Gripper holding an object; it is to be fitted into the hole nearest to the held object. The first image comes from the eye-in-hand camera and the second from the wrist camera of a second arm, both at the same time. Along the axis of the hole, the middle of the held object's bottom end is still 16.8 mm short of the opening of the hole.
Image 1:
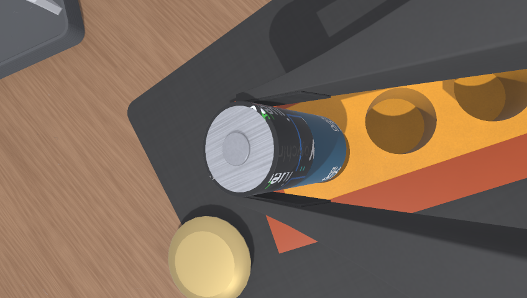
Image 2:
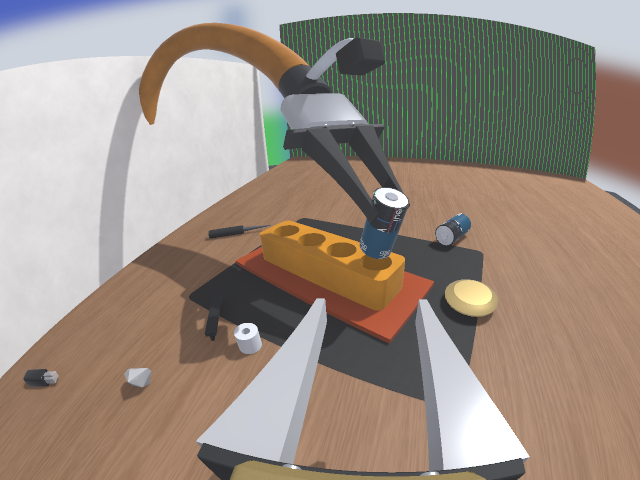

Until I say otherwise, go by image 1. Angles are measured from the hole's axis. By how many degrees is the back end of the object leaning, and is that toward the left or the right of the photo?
18°, toward the left.
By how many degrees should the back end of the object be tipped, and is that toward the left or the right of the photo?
18°, toward the right.
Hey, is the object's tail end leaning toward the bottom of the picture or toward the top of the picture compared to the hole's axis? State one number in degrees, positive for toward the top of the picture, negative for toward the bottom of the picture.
-1
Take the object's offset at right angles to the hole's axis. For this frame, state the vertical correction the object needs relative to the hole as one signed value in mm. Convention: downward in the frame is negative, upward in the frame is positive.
-1.0 mm
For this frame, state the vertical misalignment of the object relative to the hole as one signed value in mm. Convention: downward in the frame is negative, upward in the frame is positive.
+1.0 mm
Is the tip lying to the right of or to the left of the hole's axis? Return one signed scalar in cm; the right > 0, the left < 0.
0.04
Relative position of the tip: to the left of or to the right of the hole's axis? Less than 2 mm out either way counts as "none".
none
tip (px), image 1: (314, 148)
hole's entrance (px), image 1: (317, 151)
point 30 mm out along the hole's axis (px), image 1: (309, 150)
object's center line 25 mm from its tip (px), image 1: (289, 148)
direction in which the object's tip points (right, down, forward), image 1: [0.56, 0.00, 0.83]
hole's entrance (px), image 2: (375, 261)
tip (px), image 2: (375, 247)
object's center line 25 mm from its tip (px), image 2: (381, 228)
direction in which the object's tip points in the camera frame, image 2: [-0.11, 0.73, 0.67]
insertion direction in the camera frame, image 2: [0.06, 0.89, 0.46]
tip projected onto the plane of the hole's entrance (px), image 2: (374, 261)
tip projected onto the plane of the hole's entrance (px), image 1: (318, 149)
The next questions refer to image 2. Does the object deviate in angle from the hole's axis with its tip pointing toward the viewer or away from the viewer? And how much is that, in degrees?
13 deg away
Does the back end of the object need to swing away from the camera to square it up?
Yes
